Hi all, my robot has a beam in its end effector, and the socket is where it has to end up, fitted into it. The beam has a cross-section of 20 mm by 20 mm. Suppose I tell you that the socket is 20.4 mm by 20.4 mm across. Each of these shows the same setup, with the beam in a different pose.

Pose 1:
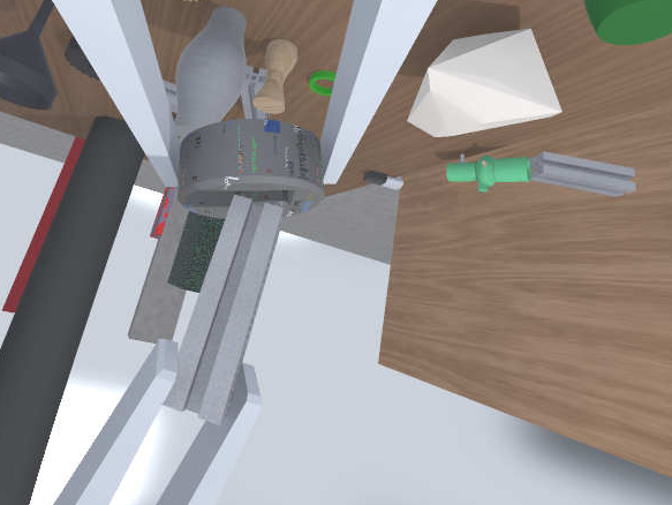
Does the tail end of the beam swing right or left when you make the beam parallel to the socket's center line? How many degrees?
18° right
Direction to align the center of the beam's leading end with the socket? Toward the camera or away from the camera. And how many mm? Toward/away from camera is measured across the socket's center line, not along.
0.7 mm toward
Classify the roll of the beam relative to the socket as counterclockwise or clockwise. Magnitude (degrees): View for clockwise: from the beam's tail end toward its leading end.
3° counterclockwise
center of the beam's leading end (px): x=259, y=209
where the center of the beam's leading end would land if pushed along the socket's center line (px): x=259, y=199

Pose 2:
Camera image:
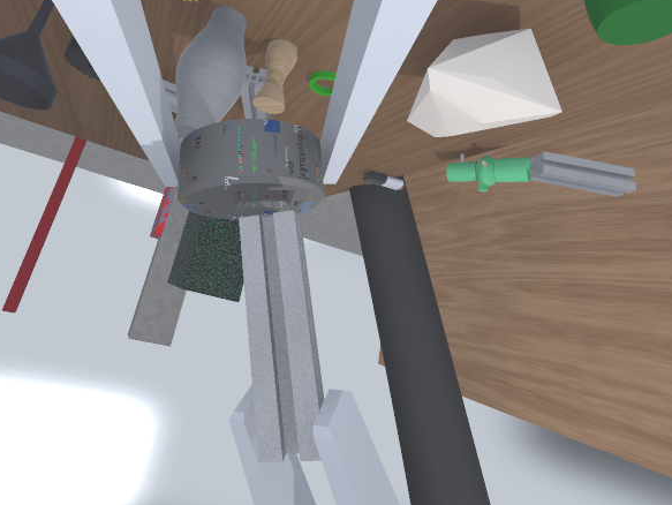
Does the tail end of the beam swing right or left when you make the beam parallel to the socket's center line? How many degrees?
4° left
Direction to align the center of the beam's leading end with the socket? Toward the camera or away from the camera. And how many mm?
11.5 mm away
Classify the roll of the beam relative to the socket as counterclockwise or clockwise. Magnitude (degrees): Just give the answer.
14° counterclockwise
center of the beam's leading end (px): x=271, y=218
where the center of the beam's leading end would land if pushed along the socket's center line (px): x=270, y=190

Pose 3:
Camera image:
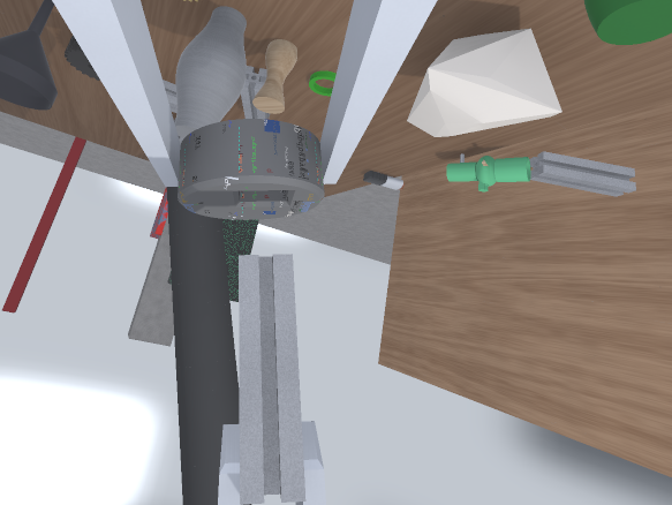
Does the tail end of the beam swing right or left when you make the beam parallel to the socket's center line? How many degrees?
0°
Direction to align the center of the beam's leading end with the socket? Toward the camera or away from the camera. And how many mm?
0.0 mm
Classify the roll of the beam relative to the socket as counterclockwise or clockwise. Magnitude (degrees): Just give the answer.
0°
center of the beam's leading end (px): x=265, y=258
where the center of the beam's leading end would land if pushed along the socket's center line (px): x=263, y=199

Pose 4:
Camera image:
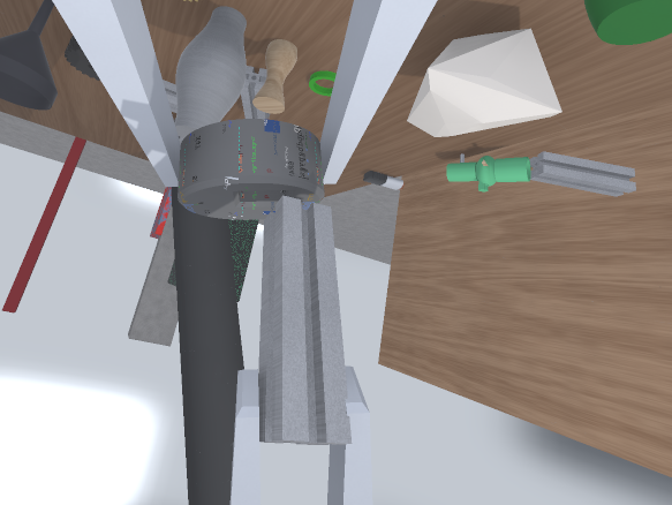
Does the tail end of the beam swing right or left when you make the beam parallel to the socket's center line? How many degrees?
2° right
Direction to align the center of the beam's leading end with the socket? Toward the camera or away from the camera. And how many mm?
4.4 mm away
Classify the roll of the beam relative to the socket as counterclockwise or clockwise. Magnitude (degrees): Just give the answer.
19° clockwise
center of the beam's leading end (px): x=296, y=213
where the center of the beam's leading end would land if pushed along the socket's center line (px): x=295, y=195

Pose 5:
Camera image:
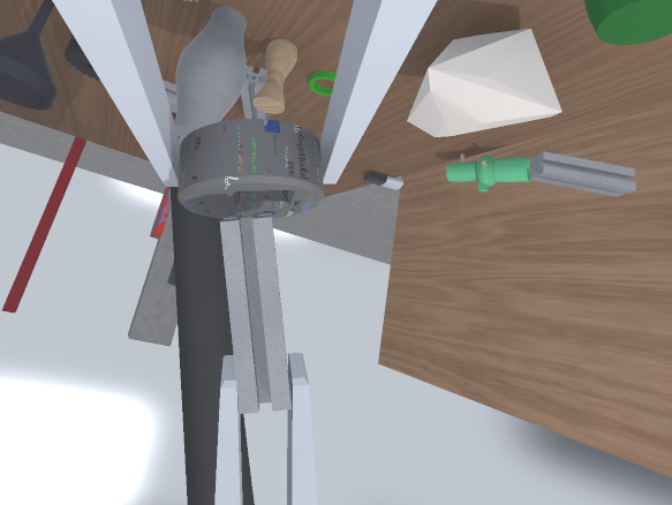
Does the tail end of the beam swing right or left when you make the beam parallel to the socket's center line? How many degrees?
5° left
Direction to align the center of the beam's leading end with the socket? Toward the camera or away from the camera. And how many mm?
0.4 mm toward
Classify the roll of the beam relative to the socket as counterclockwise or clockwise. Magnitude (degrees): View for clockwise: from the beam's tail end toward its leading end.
4° counterclockwise
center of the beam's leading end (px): x=247, y=216
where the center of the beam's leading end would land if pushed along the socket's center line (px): x=247, y=199

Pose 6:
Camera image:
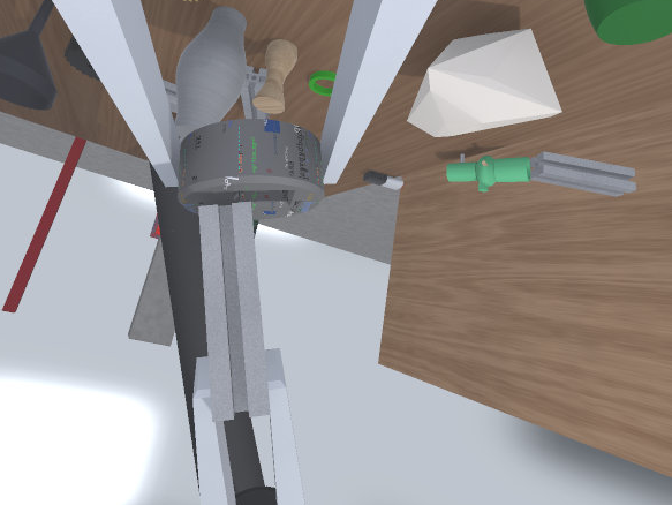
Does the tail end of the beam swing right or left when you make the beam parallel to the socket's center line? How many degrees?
4° left
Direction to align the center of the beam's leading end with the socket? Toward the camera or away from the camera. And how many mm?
1.7 mm away
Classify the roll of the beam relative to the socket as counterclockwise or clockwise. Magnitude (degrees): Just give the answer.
0°
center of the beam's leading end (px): x=226, y=206
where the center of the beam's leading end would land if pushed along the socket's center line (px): x=226, y=198
